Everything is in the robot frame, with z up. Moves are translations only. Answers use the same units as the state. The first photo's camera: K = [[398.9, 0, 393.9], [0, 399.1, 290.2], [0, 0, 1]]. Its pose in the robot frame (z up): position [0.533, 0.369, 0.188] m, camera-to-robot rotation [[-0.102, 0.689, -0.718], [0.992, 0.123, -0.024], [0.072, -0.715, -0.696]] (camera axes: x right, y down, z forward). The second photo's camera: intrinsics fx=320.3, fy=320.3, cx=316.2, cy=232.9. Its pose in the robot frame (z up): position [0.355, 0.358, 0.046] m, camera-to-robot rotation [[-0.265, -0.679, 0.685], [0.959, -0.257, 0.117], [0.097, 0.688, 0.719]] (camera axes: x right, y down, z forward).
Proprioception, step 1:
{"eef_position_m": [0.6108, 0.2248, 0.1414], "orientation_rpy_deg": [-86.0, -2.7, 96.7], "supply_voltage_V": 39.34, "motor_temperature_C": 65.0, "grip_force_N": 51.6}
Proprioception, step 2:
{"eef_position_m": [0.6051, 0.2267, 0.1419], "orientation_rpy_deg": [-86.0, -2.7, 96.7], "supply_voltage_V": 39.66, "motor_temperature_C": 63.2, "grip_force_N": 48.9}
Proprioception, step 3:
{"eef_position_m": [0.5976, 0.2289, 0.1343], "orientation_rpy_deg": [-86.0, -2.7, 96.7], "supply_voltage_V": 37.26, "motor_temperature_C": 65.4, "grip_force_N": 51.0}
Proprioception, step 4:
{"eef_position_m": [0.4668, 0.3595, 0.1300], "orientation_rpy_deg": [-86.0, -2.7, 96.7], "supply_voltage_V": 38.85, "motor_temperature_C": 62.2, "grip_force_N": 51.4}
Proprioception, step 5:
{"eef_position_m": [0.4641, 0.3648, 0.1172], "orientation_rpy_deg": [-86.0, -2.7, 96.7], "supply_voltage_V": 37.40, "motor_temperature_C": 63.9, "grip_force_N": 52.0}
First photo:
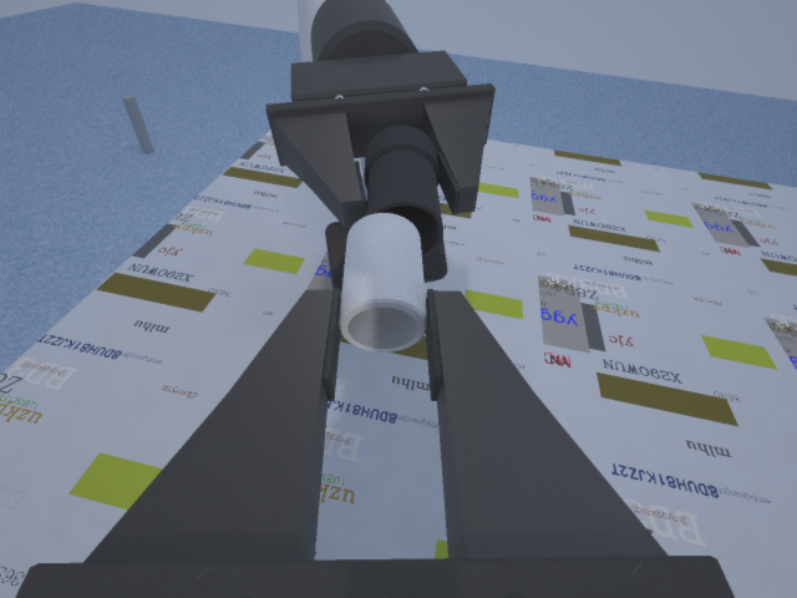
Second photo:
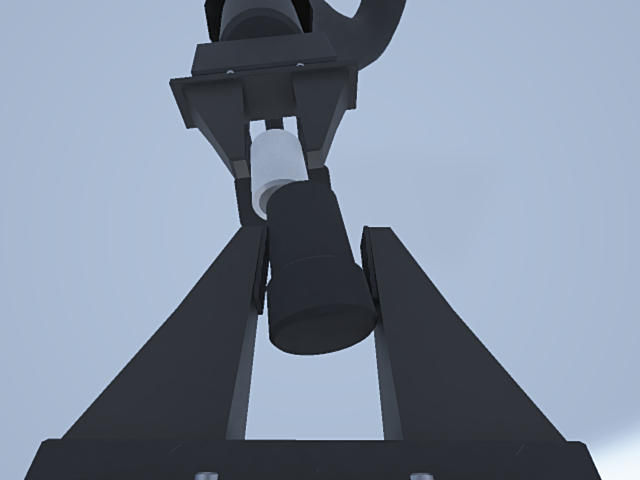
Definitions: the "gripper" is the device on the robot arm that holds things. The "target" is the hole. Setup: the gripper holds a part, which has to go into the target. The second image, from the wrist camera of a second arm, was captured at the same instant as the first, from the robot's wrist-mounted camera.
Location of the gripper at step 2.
[0.6051, 0.2267, 0.1419]

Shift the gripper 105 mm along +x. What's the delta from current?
[0.1050, 0.0000, 0.0000]
